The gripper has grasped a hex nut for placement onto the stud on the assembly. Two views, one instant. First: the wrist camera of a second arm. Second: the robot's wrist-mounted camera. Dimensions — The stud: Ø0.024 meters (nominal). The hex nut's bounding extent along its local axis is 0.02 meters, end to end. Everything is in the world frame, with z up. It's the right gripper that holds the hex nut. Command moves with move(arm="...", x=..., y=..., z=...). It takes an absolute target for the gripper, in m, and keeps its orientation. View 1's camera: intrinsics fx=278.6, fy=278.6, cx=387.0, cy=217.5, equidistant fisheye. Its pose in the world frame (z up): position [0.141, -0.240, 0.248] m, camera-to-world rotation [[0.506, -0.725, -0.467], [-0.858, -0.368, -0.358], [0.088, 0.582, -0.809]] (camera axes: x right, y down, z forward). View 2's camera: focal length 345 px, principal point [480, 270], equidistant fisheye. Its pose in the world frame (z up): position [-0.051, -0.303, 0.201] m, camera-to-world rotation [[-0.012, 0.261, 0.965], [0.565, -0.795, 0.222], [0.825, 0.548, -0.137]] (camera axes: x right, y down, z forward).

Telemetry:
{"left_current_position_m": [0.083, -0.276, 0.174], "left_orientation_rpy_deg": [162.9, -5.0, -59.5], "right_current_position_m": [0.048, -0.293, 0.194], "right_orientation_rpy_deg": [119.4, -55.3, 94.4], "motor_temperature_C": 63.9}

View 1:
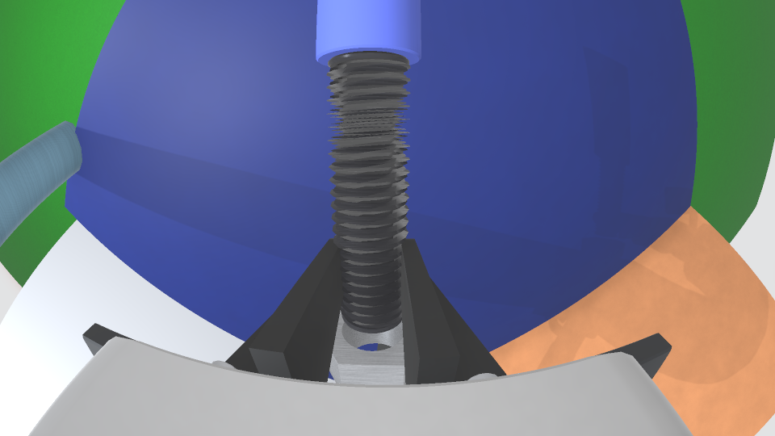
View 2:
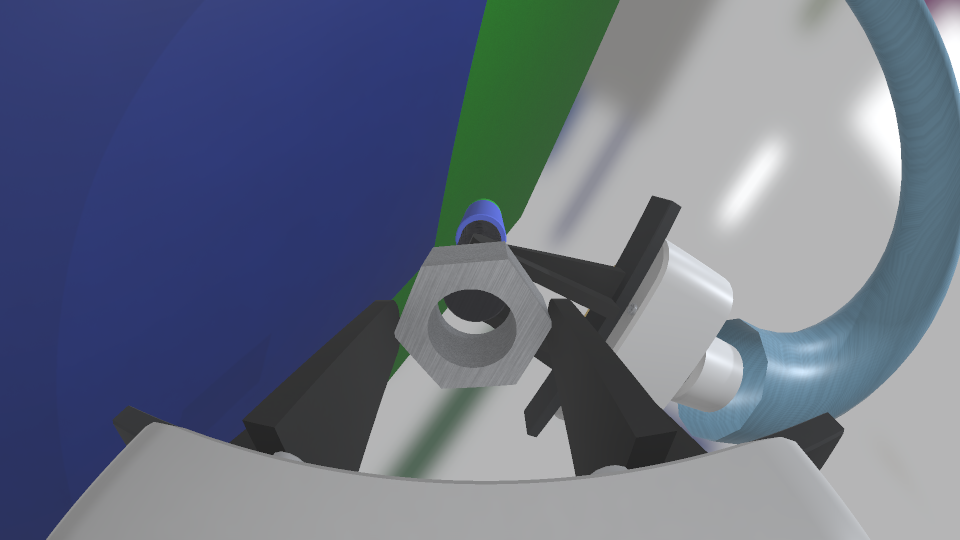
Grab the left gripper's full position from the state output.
[0.083, -0.276, 0.174]
